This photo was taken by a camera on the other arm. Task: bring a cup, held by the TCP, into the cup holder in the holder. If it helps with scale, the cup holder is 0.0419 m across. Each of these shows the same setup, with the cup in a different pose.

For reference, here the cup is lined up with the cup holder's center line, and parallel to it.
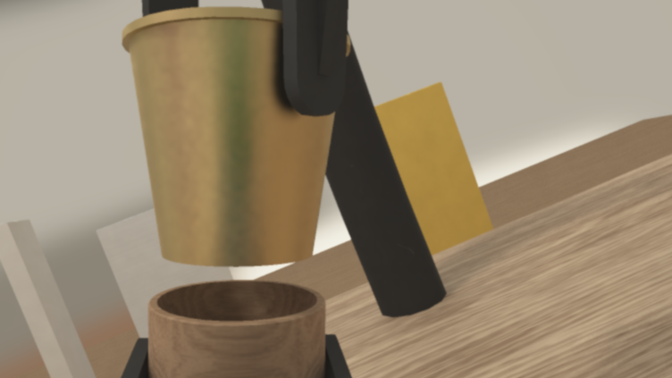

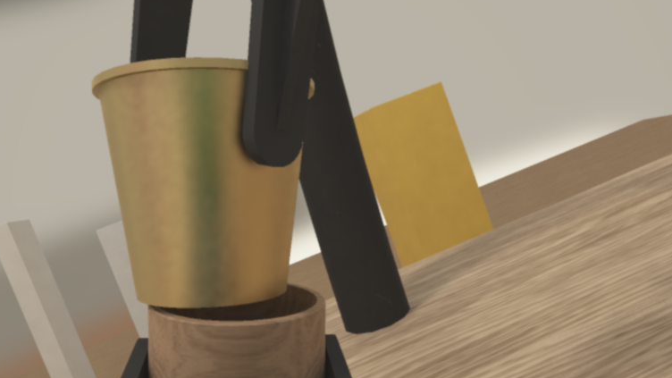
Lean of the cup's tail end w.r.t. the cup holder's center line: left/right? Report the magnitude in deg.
left, 1.8°

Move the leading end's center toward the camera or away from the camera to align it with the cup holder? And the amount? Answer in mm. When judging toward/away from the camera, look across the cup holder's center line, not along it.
toward, 1.7 mm

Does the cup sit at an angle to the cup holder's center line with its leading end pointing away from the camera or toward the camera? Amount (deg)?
toward, 3.2°
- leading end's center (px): (213, 291)

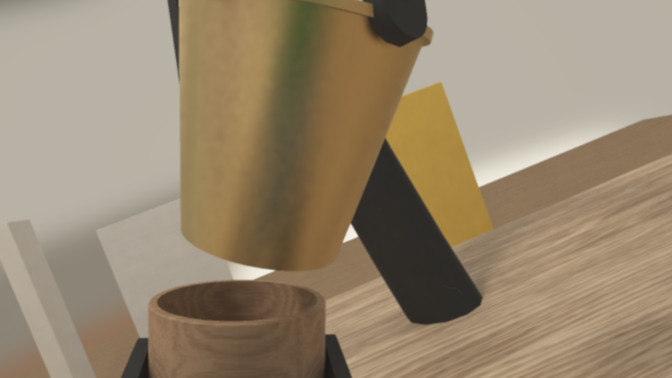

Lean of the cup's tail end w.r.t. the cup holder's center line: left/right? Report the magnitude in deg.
right, 9.8°

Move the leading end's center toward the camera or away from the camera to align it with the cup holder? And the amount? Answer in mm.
away, 7.0 mm

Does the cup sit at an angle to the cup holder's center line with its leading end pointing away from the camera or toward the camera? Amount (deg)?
away, 11.9°
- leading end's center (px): (259, 238)

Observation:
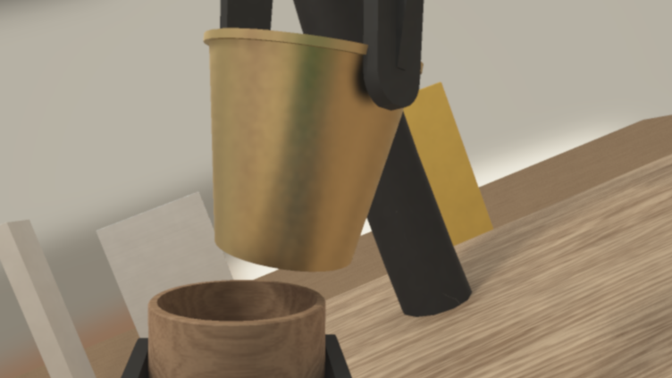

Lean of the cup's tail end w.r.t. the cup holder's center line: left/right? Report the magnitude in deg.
right, 7.6°

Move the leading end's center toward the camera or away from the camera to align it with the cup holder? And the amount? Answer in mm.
toward, 9.9 mm

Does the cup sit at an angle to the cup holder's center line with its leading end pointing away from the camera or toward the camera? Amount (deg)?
away, 8.3°
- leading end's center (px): (283, 247)

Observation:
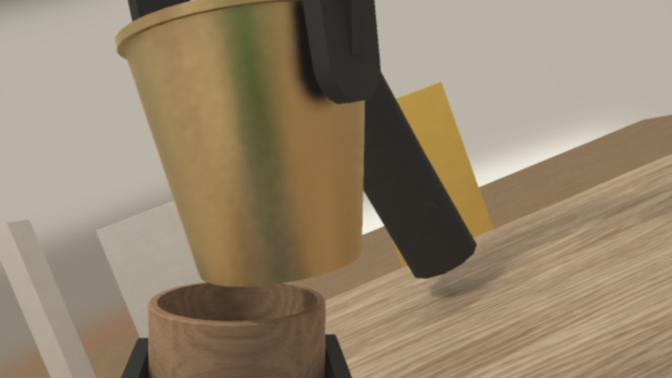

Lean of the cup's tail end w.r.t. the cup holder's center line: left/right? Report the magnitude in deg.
left, 9.0°

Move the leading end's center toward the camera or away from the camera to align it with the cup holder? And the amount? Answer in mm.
away, 11.4 mm

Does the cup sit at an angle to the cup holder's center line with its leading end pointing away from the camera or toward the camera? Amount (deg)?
away, 3.8°
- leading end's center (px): (280, 259)
